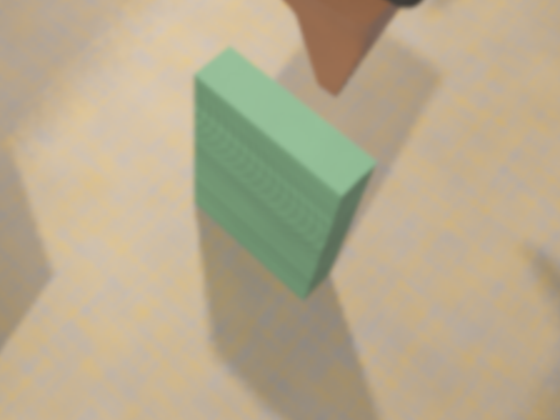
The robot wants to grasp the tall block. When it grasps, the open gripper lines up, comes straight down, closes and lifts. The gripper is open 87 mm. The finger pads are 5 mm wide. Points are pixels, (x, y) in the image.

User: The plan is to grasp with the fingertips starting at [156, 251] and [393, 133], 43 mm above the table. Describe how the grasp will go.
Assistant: It's held firmly, and lifts cleanly.
